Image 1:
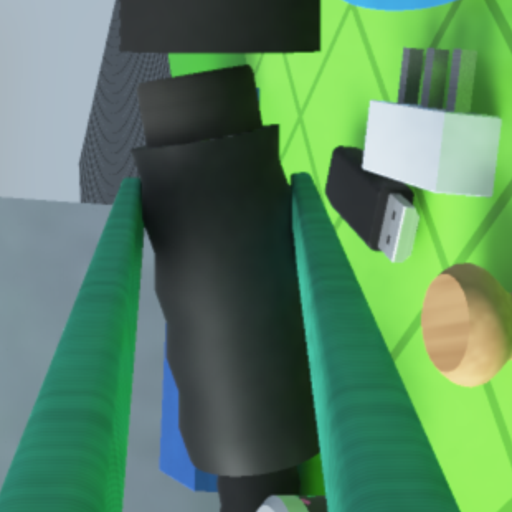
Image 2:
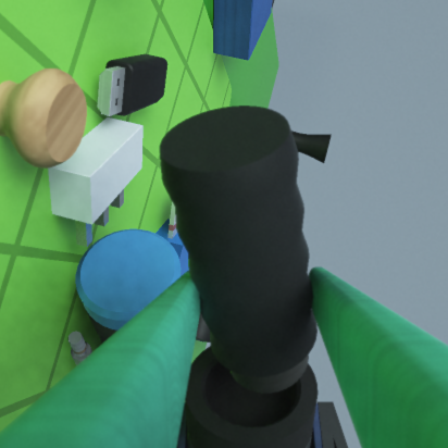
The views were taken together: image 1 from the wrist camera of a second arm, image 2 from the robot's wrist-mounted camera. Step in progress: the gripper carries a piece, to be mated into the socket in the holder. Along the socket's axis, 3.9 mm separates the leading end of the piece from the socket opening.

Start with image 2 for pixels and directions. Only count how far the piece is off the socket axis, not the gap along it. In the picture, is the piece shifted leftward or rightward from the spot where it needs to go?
It's shifted rightward.
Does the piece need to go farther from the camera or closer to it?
Closer to the camera, by 4.4 mm.
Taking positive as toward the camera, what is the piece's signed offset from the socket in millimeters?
-4.4 mm
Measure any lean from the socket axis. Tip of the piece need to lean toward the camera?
Yes
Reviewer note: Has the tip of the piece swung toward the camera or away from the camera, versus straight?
The tip has swung 4.6° away from the camera.
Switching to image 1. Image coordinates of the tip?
(193, 74)
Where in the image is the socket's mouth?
(219, 51)
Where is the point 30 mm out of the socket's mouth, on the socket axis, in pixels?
(219, 238)
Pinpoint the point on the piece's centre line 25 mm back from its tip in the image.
(220, 225)
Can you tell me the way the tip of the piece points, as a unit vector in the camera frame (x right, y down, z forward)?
[-0.17, -0.98, 0.01]
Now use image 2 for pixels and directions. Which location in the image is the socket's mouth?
(251, 384)
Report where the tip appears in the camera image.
(268, 360)
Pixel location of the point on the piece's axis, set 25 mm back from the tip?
(253, 285)
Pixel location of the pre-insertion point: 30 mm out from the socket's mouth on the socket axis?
(255, 287)
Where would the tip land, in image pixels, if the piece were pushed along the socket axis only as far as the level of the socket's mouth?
(267, 370)
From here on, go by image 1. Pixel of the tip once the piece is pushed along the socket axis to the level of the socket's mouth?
(193, 50)
